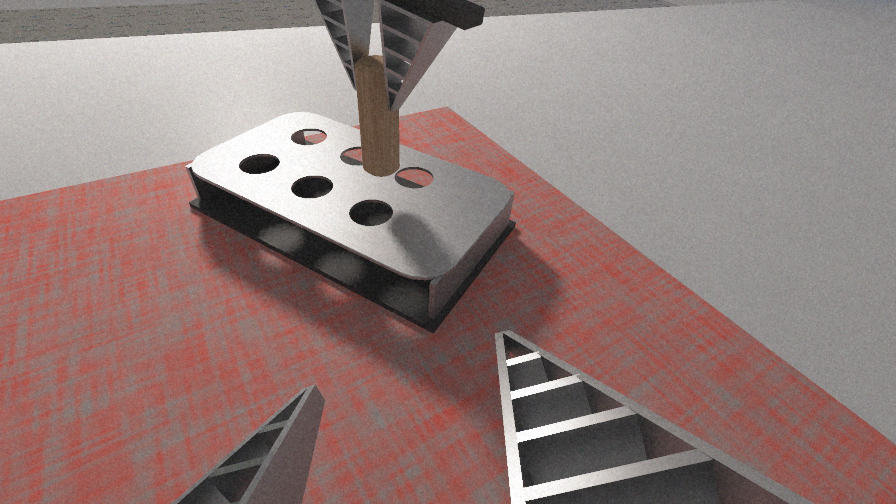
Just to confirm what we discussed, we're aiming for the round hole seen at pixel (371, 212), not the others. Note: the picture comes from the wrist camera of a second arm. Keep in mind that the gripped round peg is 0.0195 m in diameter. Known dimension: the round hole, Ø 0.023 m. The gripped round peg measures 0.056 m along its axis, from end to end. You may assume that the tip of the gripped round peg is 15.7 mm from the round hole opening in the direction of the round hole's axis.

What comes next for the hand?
Move the gripped round peg 7 mm to the left and 17 mm nearer to the camera. Then push it straight in.
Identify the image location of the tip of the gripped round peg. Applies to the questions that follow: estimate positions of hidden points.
(381, 168)
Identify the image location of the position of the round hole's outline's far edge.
(370, 199)
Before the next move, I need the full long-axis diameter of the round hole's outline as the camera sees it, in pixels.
44 px
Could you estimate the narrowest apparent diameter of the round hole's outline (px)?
26 px
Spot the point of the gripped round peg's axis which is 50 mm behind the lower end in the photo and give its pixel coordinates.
(377, 74)
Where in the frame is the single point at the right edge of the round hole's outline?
(392, 211)
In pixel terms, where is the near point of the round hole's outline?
(371, 226)
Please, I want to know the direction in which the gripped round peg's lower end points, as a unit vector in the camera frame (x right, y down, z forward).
[-0.06, 0.73, 0.68]
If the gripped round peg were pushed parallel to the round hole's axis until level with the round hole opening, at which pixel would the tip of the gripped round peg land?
(382, 192)
